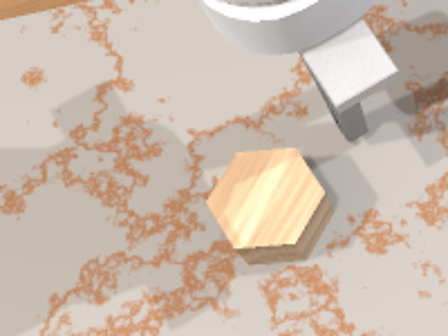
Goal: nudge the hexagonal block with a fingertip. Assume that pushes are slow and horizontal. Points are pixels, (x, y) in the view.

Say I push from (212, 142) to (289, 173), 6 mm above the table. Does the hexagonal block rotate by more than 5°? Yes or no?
Yes
